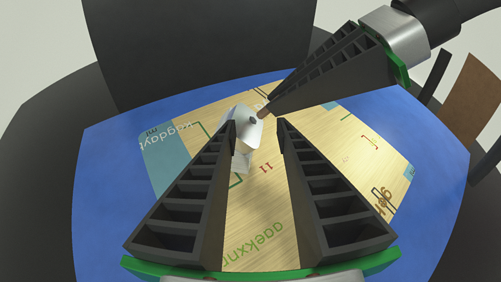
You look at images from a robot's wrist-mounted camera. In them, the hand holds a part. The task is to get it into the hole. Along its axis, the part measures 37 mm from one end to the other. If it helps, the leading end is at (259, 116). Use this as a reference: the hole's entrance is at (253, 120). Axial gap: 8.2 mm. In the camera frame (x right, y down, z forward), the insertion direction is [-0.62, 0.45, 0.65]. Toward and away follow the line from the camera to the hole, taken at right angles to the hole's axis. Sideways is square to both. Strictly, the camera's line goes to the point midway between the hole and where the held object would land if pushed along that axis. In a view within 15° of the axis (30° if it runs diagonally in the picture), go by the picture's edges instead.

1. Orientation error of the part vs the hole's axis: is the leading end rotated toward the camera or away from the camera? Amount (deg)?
Hard to tell from this view: probably between 28 degrees toward and 6 degrees away. A closer look or another angle would help.
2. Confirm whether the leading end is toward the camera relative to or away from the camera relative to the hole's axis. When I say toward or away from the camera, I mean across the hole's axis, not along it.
Away
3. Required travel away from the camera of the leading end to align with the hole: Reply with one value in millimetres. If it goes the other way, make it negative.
-3.6
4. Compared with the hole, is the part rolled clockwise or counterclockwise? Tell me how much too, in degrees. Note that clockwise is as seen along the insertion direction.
Can't tell exactly from this view: somewhere between 18 degrees clockwise and 29 degrees counterclockwise. A closer look or another angle would help.
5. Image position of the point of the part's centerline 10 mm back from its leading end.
(264, 111)
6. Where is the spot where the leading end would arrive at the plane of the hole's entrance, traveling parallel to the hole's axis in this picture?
(254, 119)
